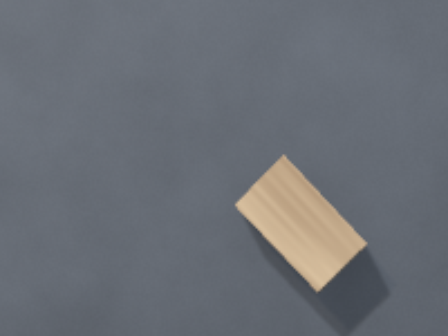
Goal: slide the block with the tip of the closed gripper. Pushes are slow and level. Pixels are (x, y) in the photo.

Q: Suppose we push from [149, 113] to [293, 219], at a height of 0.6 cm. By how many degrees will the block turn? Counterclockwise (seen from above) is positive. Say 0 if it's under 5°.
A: 0
